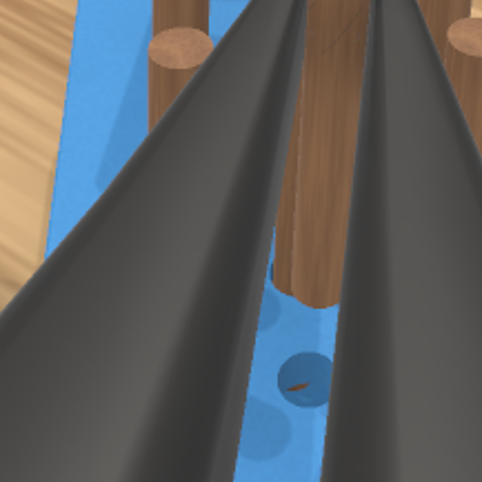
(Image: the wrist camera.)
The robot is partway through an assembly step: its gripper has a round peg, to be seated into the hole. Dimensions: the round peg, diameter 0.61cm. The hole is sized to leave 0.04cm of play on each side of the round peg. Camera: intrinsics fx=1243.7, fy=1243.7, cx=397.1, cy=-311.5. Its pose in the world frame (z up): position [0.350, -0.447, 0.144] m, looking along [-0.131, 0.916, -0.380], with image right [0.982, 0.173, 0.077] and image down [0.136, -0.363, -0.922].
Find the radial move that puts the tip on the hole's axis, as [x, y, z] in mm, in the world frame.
[-0.5, 0.5, 0.0]
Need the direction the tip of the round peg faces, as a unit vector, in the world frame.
[0.00, 0.00, -1.00]
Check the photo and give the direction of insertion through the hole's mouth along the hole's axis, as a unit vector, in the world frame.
[0.00, 0.00, -1.00]
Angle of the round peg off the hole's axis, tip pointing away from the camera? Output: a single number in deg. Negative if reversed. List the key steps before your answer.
Tip at (319, 284)
30 mm back along its center line: (335, 53)
If it were straight, that would be at (336, 53)
The difference has a component of 0.4 px farther from the camera
At about 6.81 px/mm, that's 0.4 / 6.81 = 0.1 mm
Its back end leans asin(0.1 / 30) = 0° that way
=> 0
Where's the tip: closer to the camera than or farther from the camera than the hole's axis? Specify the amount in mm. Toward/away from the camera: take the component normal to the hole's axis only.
0.6 mm closer
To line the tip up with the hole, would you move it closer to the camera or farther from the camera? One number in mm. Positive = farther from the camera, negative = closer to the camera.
+0.6
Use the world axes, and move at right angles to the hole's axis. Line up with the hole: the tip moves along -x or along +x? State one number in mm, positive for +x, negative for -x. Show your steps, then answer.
Move right ≈ -0.4 mm, along [0.98, 0.17, 0.00]
Move farther from the camera ≈ 0.6 mm, along [-0.17, 0.98, 0.00]
x: -0.4 × 0.98 + 0.6 × -0.17 = -0.5 mm
=> -0.5
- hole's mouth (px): (308, 379)
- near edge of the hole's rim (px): (306, 408)
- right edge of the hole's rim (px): (340, 380)
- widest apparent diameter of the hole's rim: 63 px
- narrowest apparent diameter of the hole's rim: 56 px
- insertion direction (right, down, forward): [-0.08, 0.92, 0.38]
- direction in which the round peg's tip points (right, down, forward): [-0.08, 0.92, 0.38]
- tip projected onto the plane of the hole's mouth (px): (312, 384)
